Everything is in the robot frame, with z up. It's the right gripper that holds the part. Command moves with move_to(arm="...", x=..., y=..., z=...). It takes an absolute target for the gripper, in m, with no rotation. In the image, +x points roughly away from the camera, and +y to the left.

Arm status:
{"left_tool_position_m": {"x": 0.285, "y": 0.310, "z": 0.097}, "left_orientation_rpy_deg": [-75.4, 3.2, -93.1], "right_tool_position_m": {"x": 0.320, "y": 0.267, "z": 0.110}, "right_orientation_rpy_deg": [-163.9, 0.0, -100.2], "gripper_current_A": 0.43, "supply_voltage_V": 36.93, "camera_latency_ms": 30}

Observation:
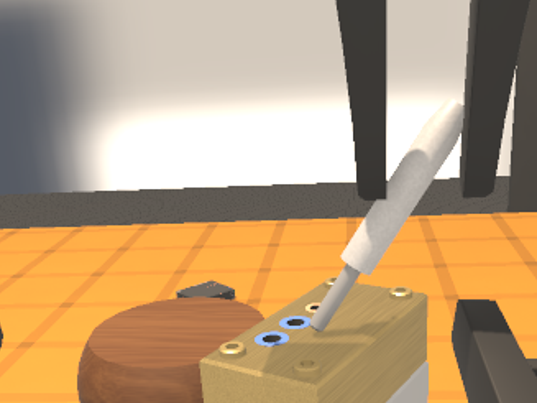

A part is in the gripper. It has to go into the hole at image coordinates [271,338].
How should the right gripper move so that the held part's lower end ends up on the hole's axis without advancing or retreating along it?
move_to(arm="right", x=0.320, y=0.277, z=0.110)
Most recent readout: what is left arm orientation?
[-75.4, 3.2, -93.1]
